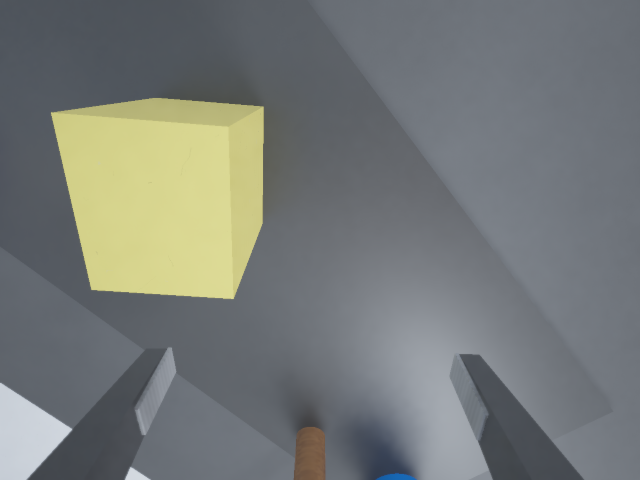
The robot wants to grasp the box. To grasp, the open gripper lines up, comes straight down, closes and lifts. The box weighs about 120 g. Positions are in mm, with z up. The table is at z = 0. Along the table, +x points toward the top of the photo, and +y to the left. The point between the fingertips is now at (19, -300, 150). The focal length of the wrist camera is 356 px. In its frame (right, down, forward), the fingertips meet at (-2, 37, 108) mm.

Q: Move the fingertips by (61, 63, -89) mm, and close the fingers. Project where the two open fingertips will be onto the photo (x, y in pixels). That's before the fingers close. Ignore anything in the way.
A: (85, 115) and (270, 119)

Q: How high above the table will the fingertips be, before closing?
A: 60 mm

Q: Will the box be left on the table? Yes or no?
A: No

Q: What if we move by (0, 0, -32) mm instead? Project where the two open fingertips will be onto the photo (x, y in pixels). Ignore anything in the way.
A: (204, 299) and (424, 303)

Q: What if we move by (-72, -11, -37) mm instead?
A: (251, 418) and (424, 421)

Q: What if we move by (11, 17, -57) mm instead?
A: (179, 244) and (373, 248)

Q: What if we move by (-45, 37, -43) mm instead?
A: (145, 365) and (325, 368)

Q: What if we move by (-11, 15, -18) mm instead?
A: (157, 345) and (389, 349)

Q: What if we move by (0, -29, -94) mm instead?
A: (291, 233) and (446, 236)

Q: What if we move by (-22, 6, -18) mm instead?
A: (185, 369) and (409, 373)
